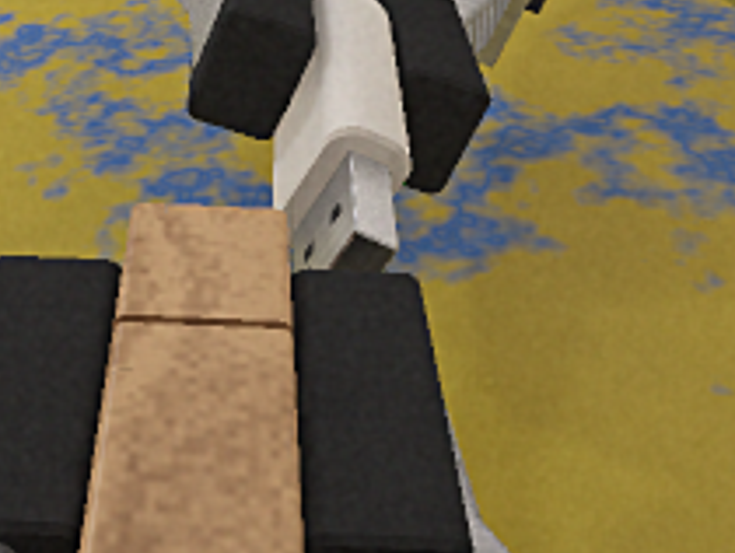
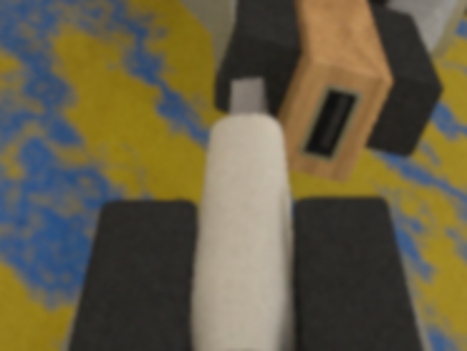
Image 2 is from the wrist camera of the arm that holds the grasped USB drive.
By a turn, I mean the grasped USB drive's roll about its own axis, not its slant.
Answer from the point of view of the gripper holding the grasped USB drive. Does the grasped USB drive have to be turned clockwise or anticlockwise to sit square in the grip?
clockwise

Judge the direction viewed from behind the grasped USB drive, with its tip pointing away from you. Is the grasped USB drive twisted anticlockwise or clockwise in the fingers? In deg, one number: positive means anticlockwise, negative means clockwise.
6.2

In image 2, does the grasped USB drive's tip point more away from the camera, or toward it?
away

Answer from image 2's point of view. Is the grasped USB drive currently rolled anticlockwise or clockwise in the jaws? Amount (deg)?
anticlockwise, 6.2°
